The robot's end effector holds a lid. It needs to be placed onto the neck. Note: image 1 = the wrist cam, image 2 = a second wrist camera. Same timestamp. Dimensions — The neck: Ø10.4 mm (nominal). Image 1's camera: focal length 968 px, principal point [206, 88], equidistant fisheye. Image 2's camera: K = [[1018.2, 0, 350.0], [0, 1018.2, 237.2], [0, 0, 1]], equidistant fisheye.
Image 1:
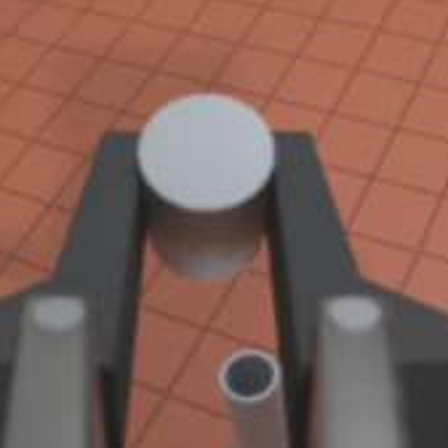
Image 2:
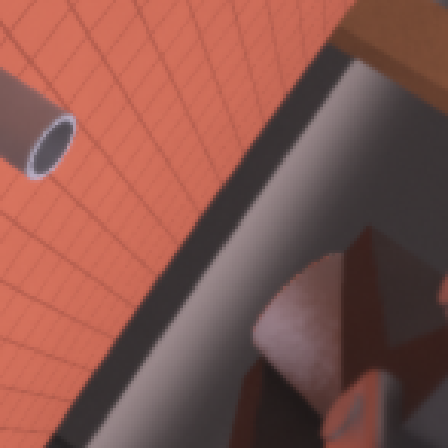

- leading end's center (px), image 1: [206, 229]
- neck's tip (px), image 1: [249, 375]
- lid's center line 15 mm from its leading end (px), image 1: [206, 175]
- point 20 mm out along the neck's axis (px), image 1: [234, 308]
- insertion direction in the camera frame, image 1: [0.14, 0.74, 0.66]
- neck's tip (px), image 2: [52, 147]
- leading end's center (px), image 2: [299, 298]
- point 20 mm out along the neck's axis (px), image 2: [170, 227]
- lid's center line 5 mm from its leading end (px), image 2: [326, 326]
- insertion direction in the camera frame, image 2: [-0.83, -0.54, 0.12]
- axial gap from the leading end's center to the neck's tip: 39 mm
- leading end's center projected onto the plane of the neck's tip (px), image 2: [57, 137]
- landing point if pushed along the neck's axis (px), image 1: [239, 376]

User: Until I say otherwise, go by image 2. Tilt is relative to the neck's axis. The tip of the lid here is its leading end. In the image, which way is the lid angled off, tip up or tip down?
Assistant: Tip up

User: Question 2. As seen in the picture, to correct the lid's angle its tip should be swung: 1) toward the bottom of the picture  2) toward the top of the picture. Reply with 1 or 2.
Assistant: 1

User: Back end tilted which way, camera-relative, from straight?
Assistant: Toward the camera.

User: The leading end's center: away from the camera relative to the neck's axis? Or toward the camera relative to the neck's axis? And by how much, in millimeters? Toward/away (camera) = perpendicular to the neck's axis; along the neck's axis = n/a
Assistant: 1 mm toward
